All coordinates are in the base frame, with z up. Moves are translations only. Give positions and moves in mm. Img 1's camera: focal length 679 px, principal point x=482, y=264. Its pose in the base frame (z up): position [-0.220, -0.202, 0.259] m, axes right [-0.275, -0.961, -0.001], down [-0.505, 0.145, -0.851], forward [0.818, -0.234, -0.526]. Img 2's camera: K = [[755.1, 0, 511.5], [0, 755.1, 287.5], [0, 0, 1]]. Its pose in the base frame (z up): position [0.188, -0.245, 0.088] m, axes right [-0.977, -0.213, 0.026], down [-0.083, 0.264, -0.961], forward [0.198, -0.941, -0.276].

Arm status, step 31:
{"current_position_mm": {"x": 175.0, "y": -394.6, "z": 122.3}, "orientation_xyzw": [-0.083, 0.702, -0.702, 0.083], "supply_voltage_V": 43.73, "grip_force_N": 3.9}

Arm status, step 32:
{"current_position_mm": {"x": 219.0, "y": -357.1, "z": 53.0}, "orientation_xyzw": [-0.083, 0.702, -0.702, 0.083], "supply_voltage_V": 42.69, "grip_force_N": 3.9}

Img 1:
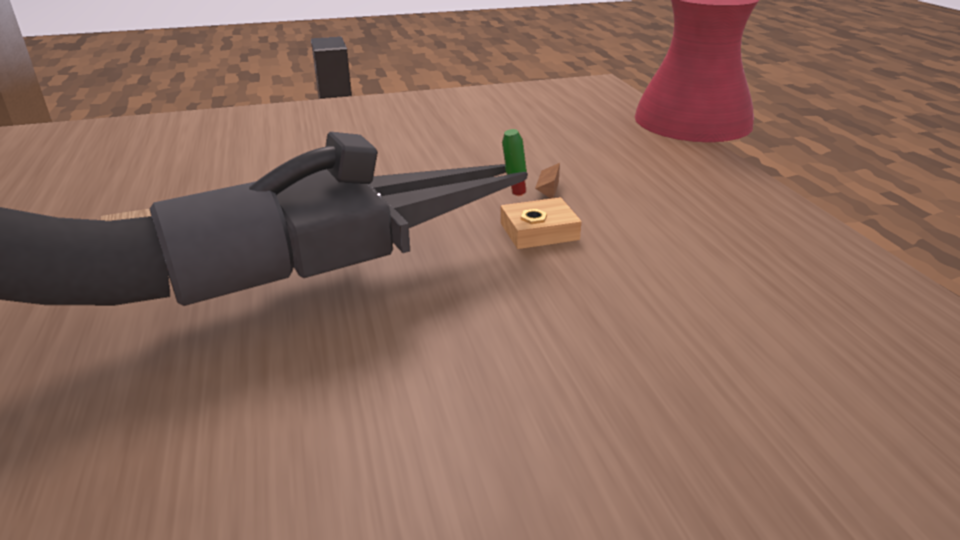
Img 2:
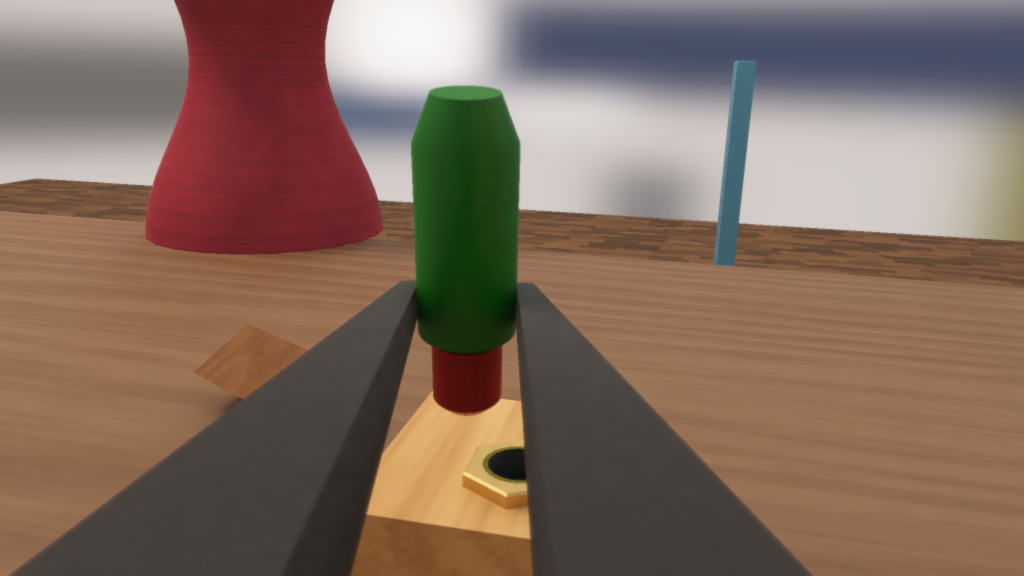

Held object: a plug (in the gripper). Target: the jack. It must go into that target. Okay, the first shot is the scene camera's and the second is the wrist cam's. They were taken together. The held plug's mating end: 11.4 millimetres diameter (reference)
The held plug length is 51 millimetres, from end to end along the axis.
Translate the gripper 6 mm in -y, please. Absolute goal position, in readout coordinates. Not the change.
{"x": 219.0, "y": -363.1, "z": 53.0}
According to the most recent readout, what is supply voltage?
42.69 V
